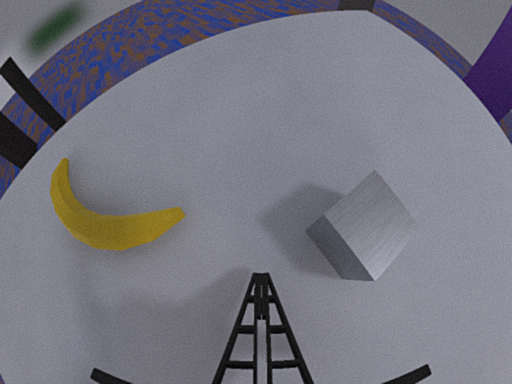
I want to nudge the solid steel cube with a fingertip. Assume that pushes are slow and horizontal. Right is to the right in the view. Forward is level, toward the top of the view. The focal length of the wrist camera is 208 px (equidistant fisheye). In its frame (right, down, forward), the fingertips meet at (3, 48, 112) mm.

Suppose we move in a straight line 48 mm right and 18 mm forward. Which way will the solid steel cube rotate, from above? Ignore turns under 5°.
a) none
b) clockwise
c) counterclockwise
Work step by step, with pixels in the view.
The push goes from (260, 275) to (338, 241).
In the view, it goes mostly right.
The center of mass is at (359, 229). Projected to the push's height, it's at (354, 232).
The push's line passes through the center of mass.
Pushing right, through the center of mass, slides it with almost no turn.
Answer: a

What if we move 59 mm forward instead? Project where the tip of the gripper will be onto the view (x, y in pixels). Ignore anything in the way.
(260, 180)

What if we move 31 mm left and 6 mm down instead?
(210, 273)
